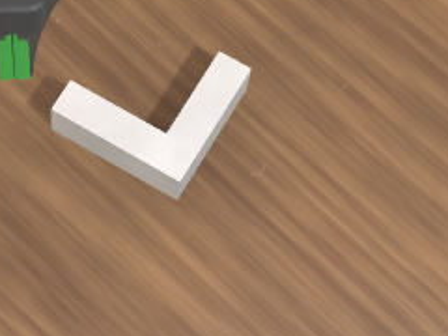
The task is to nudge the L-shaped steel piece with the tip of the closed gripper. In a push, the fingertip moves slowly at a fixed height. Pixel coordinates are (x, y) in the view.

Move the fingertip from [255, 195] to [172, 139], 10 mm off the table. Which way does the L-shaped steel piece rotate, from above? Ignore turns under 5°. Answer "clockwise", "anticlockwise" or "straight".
straight
